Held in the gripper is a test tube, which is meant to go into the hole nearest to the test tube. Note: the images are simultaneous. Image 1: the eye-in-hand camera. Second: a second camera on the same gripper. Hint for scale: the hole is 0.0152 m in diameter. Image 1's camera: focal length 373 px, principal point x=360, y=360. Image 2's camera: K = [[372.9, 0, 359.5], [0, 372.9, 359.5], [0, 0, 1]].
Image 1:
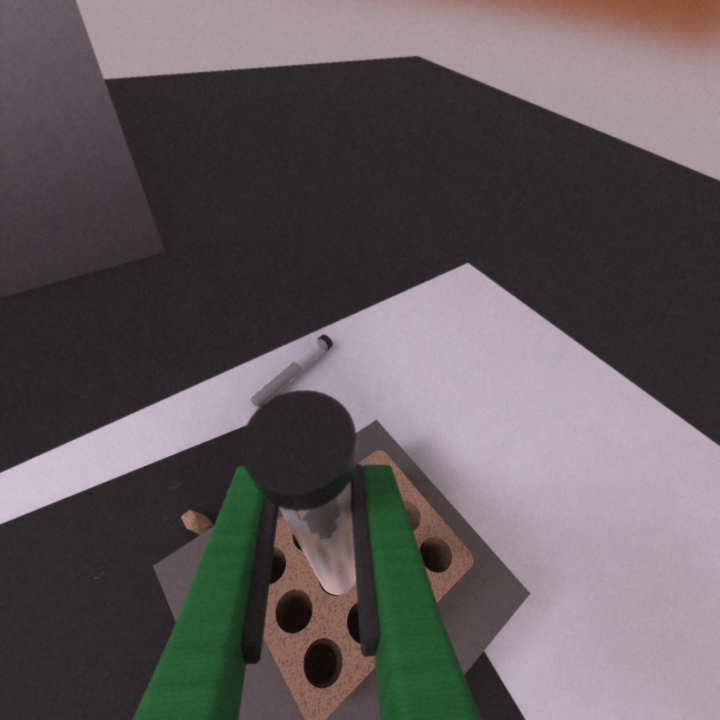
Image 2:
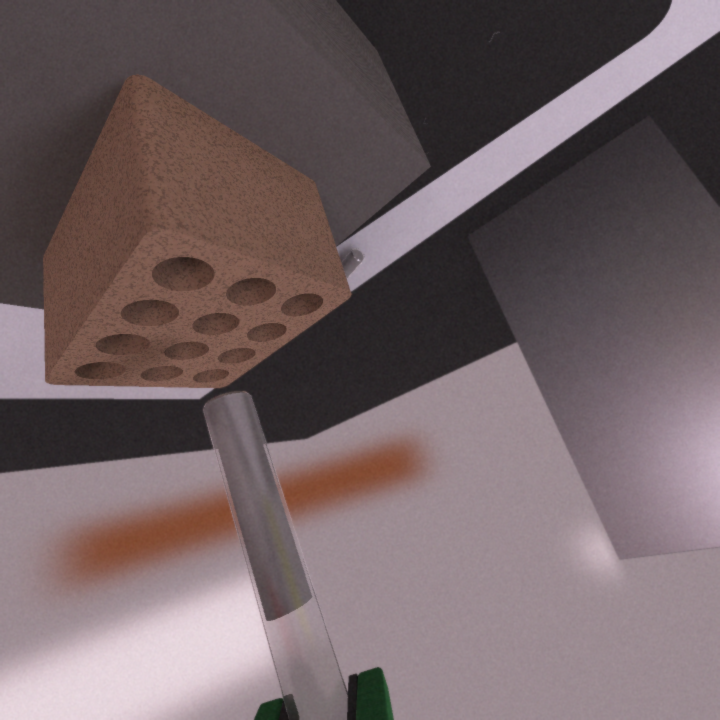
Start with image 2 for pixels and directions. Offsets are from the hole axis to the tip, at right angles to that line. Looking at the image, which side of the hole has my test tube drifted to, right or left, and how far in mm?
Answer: Left, 1.0 mm

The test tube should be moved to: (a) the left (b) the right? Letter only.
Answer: b

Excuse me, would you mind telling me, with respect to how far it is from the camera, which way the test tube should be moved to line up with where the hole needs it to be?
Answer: Farther from the camera

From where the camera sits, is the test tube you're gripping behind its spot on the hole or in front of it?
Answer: In front

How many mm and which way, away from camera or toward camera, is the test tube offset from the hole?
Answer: 3.6 mm toward the camera.

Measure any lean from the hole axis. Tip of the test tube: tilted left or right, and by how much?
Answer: Left by 6°

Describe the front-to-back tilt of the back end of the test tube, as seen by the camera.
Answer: Leaning toward the camera

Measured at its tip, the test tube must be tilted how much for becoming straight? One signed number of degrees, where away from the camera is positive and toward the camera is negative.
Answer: -2°
